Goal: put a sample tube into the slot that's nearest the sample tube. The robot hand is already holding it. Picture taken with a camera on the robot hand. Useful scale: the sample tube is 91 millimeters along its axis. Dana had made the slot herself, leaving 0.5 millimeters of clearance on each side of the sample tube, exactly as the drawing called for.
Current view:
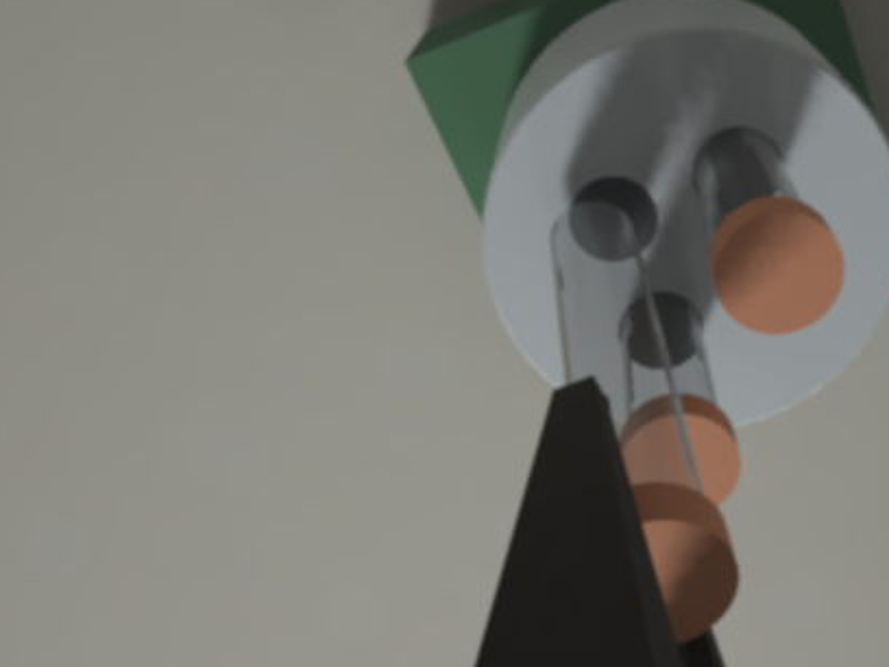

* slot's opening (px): (613, 219)
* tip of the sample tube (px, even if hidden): (592, 239)
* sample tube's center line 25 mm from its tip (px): (604, 306)
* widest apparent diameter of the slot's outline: 90 px
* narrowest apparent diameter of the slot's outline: 85 px
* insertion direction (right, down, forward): [-0.06, -0.44, 0.90]
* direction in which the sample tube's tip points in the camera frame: [-0.13, -0.52, 0.85]
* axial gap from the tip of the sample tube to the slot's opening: 7 mm
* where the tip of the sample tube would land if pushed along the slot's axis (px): (592, 226)
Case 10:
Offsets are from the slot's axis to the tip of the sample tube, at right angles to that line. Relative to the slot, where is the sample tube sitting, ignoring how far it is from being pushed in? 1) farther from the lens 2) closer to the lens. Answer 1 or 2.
1
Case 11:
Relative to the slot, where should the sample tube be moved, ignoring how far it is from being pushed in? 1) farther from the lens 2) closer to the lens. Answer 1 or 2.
2
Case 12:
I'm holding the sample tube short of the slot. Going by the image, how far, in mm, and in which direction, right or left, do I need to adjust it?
4 mm, right
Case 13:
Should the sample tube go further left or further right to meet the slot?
right
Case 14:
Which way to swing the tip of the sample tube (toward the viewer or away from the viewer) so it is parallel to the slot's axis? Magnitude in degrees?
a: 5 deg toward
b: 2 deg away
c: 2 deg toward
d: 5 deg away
d
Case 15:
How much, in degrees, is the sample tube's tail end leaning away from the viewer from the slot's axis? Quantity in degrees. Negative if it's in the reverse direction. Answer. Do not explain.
+5
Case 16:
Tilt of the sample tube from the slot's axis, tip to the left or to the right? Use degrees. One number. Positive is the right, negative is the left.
-4
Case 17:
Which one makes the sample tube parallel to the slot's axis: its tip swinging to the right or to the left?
right
